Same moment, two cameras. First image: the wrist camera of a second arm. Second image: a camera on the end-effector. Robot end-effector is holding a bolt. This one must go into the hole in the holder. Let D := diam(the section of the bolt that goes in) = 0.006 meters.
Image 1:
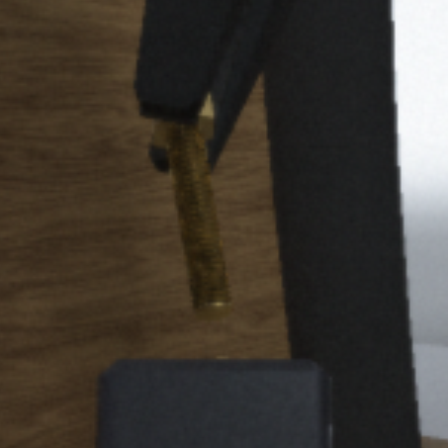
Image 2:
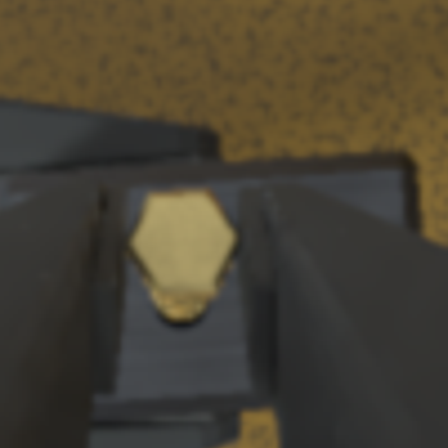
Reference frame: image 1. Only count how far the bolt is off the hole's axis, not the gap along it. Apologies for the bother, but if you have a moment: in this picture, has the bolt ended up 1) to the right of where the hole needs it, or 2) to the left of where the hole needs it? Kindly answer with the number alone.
2
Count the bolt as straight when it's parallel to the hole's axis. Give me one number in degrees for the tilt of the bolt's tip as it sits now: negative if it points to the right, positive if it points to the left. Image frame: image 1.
-9°
